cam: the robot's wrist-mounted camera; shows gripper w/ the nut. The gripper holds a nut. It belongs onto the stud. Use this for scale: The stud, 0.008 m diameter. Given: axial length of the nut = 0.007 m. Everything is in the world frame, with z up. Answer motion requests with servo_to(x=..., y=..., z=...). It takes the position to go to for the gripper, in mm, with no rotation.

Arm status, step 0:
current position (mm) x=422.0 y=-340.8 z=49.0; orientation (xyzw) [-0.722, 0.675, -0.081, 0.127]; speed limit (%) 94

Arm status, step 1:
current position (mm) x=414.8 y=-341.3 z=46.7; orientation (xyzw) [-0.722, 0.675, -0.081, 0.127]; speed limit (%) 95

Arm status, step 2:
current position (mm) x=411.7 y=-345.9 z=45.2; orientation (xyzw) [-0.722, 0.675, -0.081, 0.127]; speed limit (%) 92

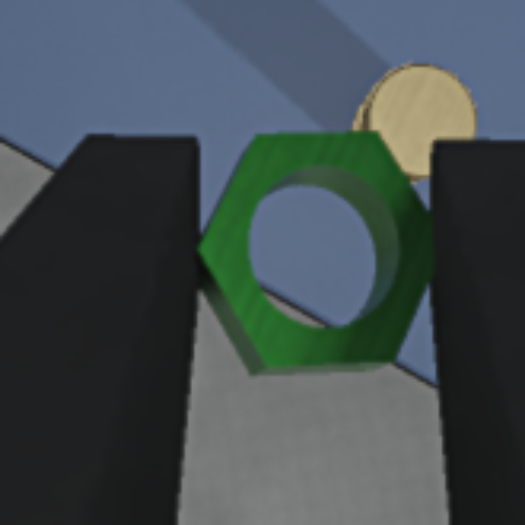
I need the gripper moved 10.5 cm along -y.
servo_to(x=411.7, y=-450.9, z=45.2)
